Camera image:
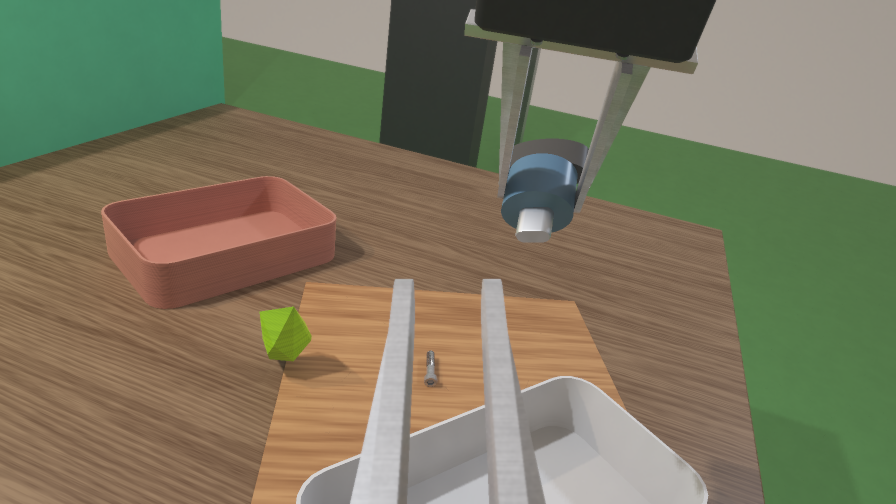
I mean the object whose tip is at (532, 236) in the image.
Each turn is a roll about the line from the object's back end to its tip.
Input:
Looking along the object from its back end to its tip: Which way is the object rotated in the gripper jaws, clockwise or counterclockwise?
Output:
clockwise
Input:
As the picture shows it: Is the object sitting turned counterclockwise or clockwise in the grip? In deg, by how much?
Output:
18° counterclockwise
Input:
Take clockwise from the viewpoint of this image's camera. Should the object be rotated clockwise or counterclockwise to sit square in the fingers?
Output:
clockwise
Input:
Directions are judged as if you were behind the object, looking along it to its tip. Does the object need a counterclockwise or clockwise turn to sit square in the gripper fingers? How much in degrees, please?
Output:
18° counterclockwise
